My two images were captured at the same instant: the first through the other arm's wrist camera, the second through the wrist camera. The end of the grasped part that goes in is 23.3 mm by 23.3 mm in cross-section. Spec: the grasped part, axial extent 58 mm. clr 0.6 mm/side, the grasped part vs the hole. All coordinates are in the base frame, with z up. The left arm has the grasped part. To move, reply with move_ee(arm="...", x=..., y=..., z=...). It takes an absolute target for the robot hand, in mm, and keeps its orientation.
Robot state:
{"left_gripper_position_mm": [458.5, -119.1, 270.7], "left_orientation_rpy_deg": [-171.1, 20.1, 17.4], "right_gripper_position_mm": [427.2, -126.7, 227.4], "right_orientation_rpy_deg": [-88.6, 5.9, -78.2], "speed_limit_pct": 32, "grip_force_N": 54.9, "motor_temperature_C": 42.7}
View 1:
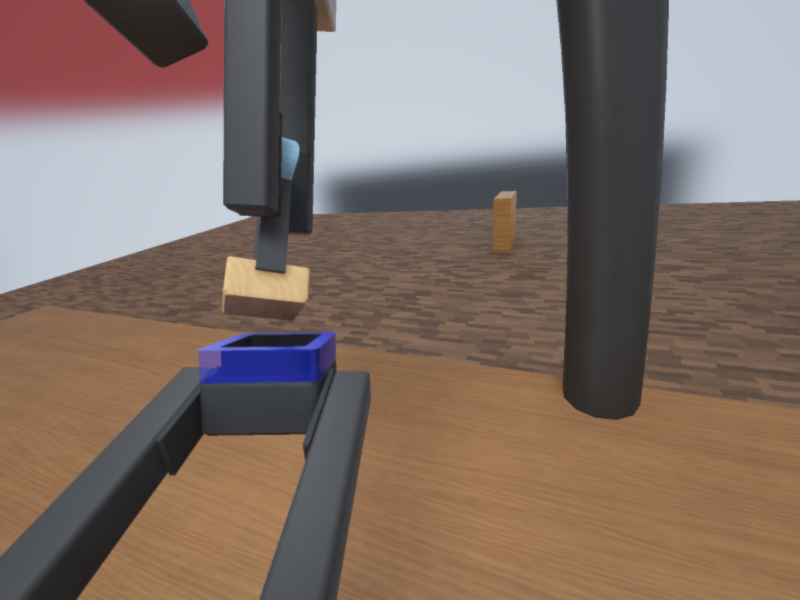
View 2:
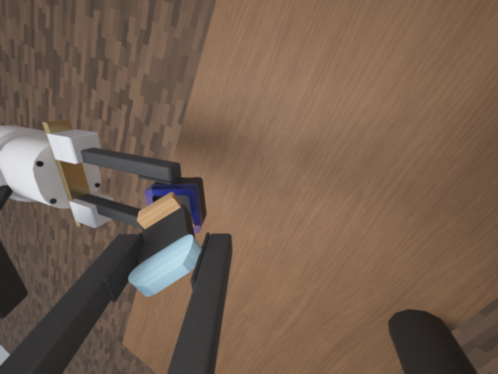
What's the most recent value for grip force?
54.9 N
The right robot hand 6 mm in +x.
move_ee(arm="right", x=433.2, y=-126.7, z=227.4)
